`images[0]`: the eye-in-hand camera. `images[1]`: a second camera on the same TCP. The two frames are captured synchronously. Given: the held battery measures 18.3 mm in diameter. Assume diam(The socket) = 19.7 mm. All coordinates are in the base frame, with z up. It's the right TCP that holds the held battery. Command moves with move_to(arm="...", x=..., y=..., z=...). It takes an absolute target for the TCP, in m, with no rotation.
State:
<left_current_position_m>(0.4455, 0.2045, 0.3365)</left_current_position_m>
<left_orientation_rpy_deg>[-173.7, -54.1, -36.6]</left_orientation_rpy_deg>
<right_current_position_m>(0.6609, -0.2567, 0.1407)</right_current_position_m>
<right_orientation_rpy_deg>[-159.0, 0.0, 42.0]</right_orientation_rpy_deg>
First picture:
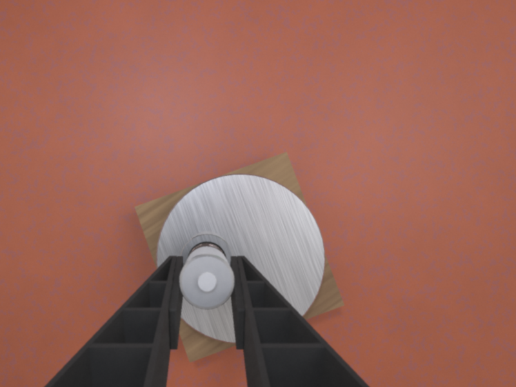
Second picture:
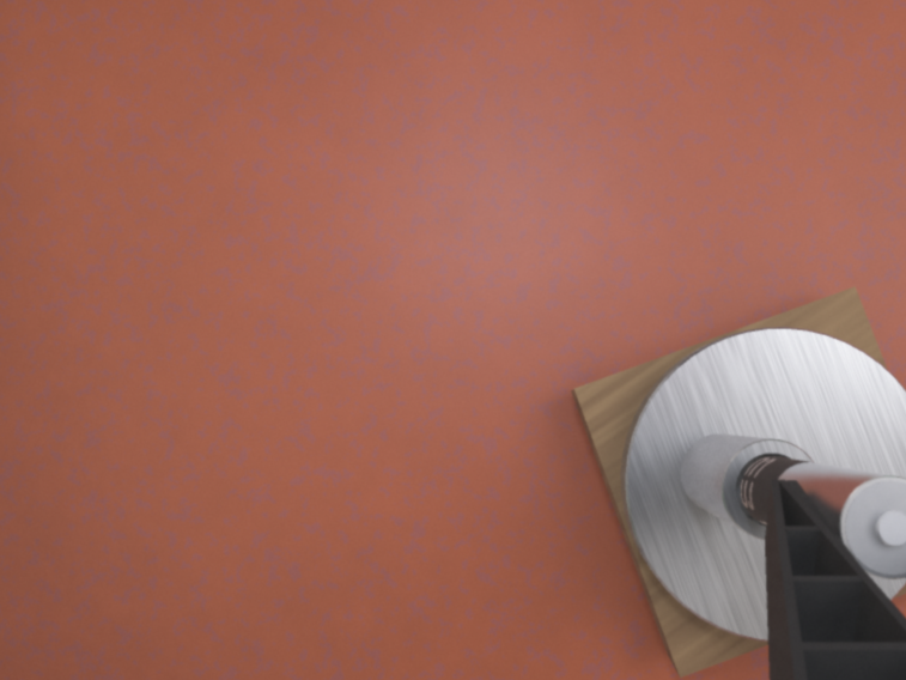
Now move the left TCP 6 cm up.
move_to(arm="left", x=0.4455, y=0.2045, z=0.3965)
